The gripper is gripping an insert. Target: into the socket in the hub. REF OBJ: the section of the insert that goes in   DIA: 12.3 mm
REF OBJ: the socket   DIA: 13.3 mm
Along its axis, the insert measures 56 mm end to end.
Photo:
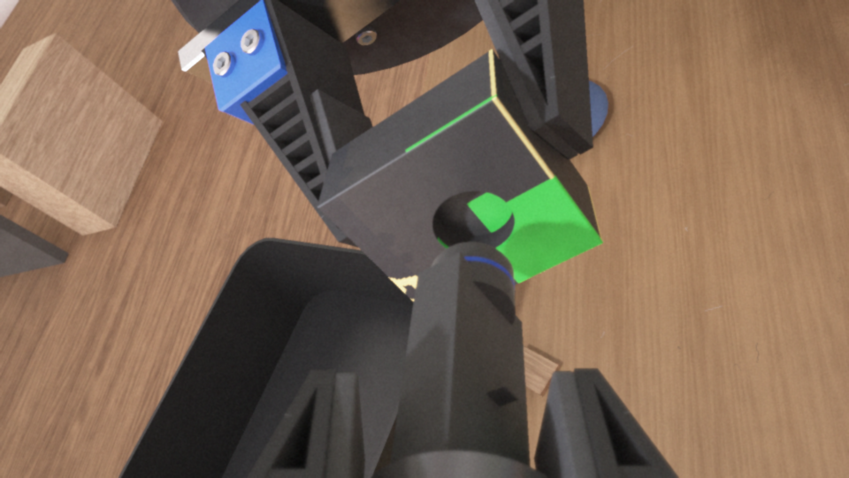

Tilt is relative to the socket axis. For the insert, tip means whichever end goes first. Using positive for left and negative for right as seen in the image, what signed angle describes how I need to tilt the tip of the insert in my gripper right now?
2°

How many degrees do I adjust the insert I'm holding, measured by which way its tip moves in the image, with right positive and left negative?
-2°
